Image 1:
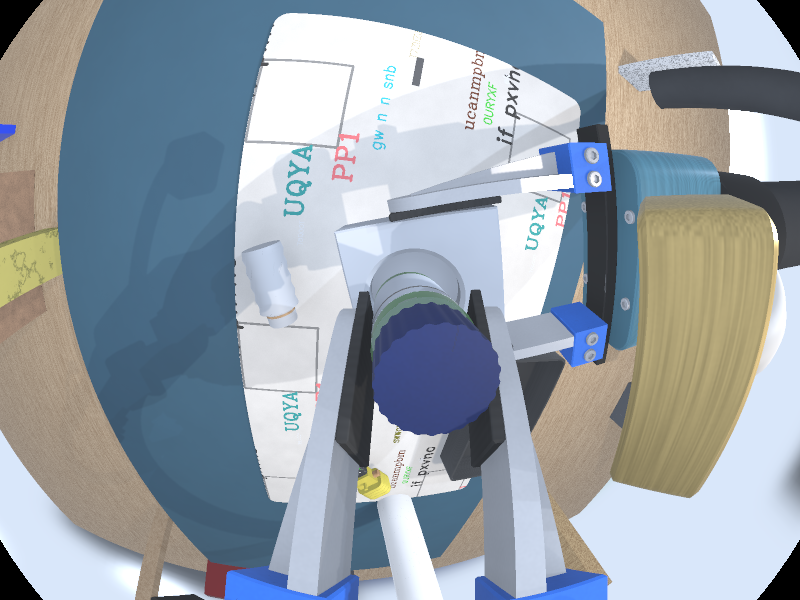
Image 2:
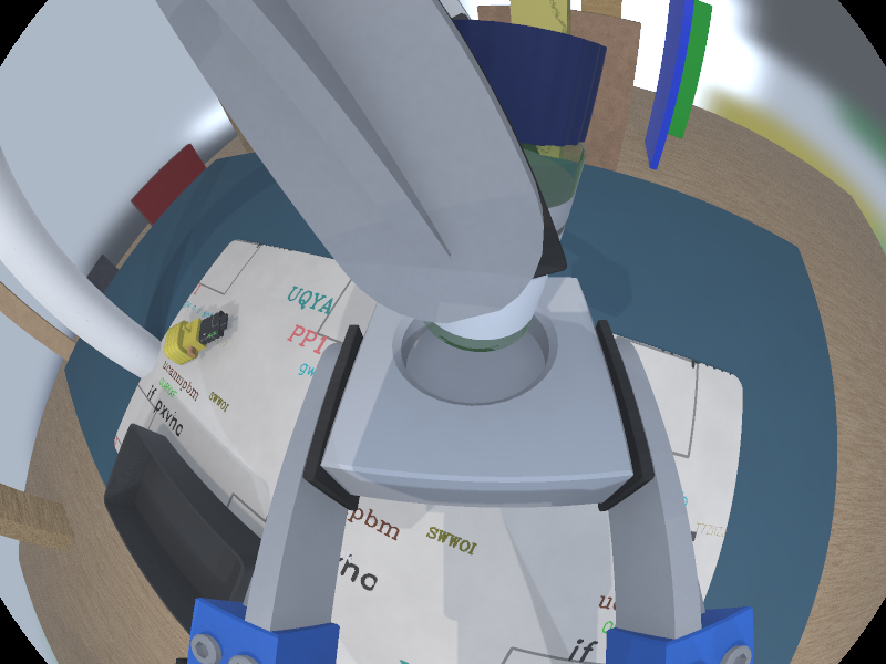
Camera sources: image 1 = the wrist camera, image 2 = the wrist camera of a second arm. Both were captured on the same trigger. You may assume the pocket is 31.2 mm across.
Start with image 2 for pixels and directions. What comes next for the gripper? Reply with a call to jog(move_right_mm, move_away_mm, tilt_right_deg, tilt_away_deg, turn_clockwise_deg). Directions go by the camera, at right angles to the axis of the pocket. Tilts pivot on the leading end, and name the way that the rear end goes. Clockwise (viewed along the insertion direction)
jog(-0.1, -1.8, -7, 9, 0)
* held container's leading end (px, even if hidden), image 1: [408, 305]
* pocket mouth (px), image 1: [414, 298]
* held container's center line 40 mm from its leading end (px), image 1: [429, 359]
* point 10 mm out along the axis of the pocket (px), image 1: [414, 311]
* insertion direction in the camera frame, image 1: [0.06, -0.39, 0.92]
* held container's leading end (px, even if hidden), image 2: [474, 310]
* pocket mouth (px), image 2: [474, 335]
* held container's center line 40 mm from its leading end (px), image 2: [505, 100]
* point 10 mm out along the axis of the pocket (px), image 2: [473, 296]
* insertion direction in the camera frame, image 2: [0.09, 0.72, 0.69]
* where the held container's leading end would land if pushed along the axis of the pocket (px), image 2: [475, 328]
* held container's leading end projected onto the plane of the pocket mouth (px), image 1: [409, 299]
